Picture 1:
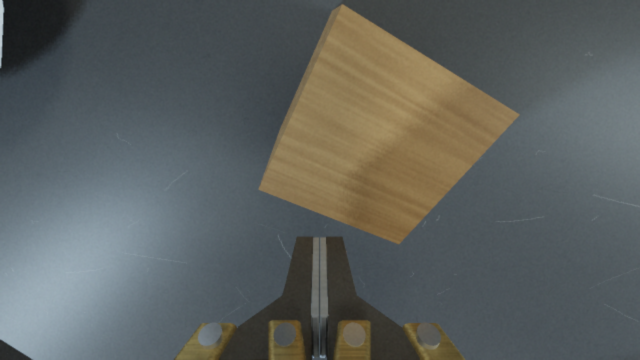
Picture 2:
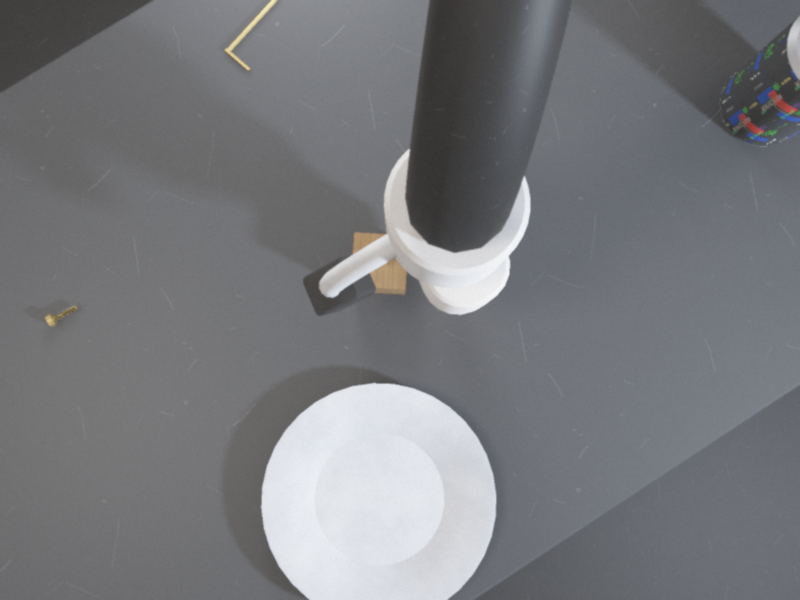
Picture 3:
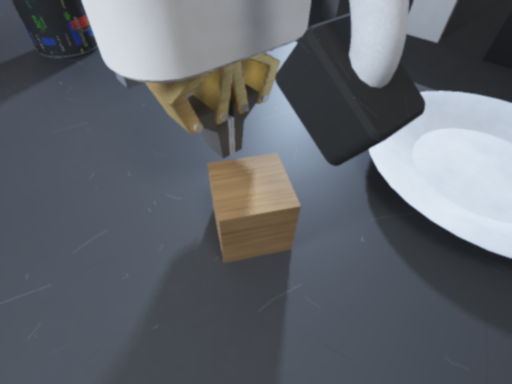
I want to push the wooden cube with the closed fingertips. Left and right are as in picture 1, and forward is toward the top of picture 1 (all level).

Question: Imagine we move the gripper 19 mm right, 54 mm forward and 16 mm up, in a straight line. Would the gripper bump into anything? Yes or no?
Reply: Yes
